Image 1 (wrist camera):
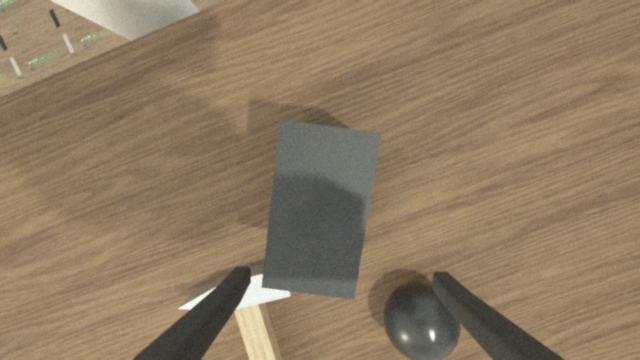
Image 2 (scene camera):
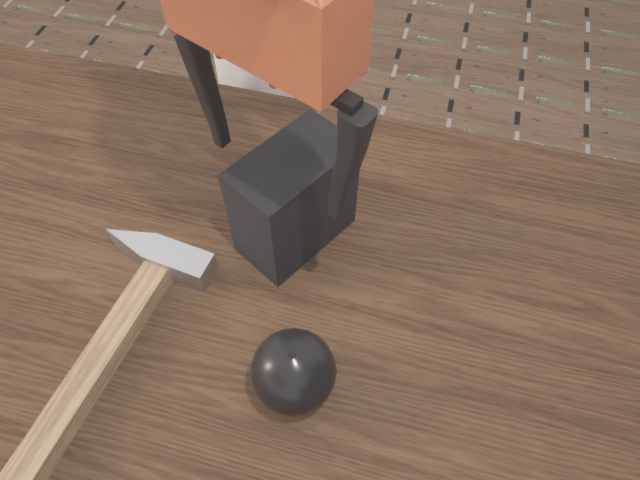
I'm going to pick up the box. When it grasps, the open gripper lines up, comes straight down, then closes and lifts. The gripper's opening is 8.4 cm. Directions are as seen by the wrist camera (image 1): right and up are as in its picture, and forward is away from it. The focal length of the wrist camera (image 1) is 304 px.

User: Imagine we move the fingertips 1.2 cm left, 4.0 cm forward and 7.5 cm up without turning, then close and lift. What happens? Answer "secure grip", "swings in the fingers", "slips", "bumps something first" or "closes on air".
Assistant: secure grip

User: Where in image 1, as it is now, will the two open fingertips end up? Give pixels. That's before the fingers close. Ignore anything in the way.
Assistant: (246, 129) and (387, 132)
